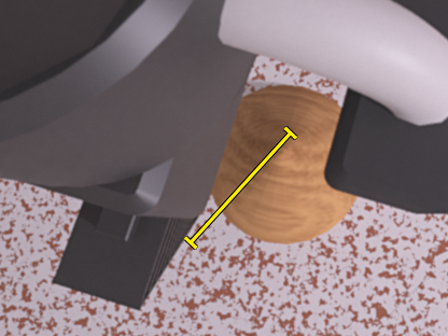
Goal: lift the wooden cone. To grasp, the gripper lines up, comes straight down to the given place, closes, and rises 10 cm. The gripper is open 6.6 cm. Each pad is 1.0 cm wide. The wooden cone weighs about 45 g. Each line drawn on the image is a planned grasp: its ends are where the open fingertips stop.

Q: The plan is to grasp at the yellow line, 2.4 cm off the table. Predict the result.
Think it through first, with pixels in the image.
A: Open fingertips: (190, 242) and (290, 133)
Way in: a finger hits the wooden cone at (298, 136).
Answer: A finger hits the wooden cone on the way in.
